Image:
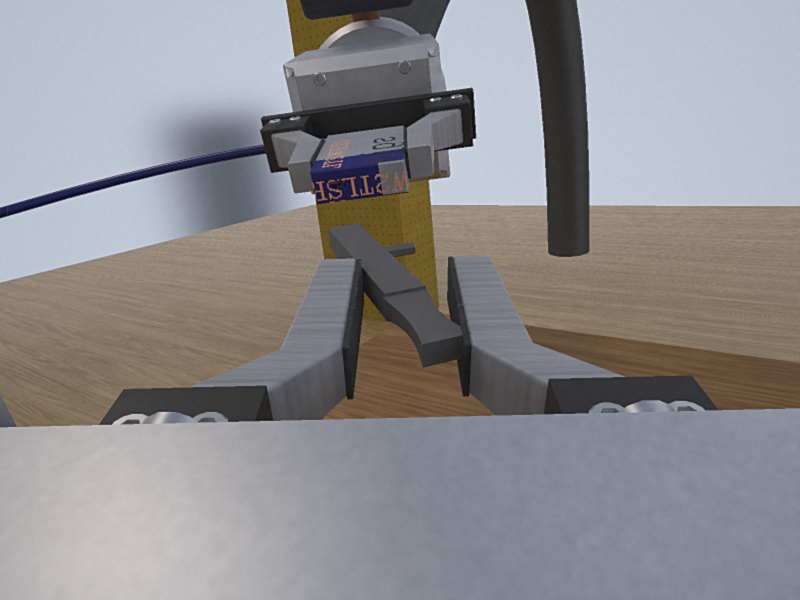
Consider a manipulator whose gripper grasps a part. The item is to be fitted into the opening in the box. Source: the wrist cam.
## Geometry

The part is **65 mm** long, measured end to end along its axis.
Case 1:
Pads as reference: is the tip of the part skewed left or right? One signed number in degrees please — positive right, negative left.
-21
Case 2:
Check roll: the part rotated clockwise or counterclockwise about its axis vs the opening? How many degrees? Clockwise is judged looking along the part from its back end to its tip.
clockwise, 6°
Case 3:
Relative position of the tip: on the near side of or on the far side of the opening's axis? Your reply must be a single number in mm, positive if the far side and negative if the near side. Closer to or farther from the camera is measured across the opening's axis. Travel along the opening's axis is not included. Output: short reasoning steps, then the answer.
Tip at [337, 228], opening at [338, 184]
Gap along the axis ≈ 29.6 mm
Pushed straight in, it lands at [347, 191]
Its miss has a component of 4.0 px to the far side
Scale that way ≈ 3.21 px/mm
Offset = 4.0 / 3.21 = 1.2 mm
Answer: 1.2
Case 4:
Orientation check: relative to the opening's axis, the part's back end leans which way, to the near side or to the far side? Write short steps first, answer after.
Tip at [337, 228]
50 mm back along its center line: [411, 309]
If it were straight, that would be at [308, 340]
The difference has a component of 47.9 px to the near side
At about 4.99 px/mm, that's 47.9 / 4.99 = 9.6 mm
Its back end leans asin(9.6 / 50) = 11° that way, so its tip points to the far side
Answer: near side
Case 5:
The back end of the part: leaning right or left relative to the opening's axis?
right
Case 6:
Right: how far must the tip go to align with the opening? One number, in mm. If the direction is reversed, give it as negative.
-3.3
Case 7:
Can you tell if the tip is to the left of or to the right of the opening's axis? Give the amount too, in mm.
right, 3.3 mm
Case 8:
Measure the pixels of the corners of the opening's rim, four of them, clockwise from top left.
[330, 182], [344, 180], [345, 186], [331, 188]
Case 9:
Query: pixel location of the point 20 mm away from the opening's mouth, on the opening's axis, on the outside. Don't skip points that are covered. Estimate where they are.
[330, 207]
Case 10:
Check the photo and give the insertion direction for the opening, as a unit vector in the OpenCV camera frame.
[-0.01, -0.49, 0.87]
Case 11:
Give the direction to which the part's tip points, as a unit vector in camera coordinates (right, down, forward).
[-0.36, -0.38, 0.85]
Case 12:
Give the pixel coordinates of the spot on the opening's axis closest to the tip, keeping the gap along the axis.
[326, 220]
